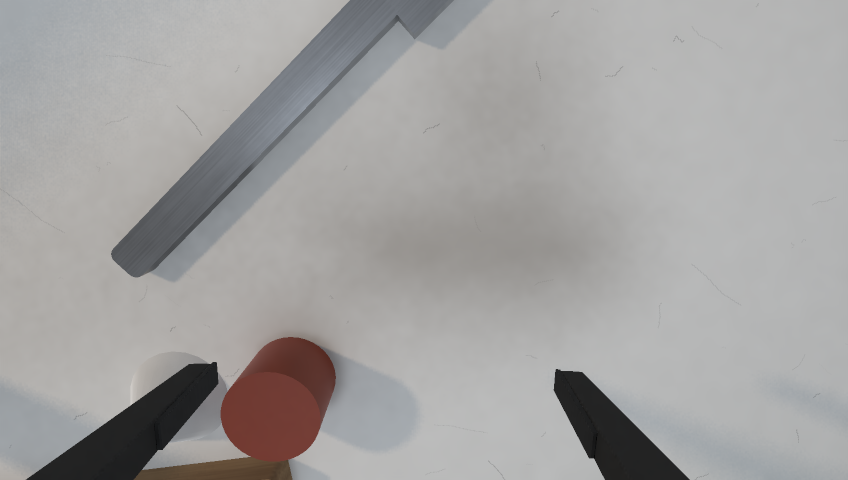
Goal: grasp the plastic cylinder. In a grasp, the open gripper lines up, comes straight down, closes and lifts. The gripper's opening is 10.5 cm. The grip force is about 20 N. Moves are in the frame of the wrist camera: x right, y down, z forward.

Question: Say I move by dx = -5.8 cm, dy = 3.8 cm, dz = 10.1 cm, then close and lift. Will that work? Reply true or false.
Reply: true
